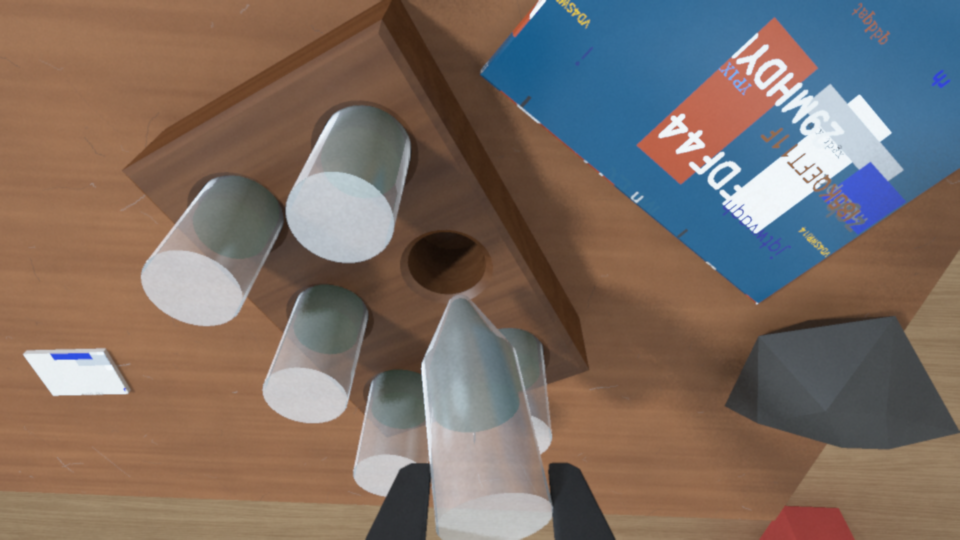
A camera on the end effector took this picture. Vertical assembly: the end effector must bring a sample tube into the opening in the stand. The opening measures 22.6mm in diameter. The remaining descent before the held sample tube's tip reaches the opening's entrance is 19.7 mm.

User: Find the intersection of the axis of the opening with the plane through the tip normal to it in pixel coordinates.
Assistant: (442, 314)

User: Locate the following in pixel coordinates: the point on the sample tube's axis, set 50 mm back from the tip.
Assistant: (489, 488)

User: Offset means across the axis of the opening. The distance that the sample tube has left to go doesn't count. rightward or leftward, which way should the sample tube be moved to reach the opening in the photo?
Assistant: leftward

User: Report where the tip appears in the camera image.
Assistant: (459, 302)

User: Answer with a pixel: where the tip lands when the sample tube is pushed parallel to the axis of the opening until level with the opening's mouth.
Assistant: (462, 256)

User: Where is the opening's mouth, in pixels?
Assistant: (446, 268)

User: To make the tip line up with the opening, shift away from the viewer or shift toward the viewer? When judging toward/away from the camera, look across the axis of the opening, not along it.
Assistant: Away

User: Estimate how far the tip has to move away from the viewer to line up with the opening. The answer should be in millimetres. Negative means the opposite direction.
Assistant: 5

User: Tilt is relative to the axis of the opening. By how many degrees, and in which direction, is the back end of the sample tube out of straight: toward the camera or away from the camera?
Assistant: 5°, away from the camera

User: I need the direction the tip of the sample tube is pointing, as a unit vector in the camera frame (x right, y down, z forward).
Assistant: [-0.14, -0.68, 0.72]

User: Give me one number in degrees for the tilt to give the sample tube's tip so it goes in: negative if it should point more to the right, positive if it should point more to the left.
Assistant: -9°

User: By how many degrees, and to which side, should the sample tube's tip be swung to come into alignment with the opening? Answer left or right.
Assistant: 9 degrees, right
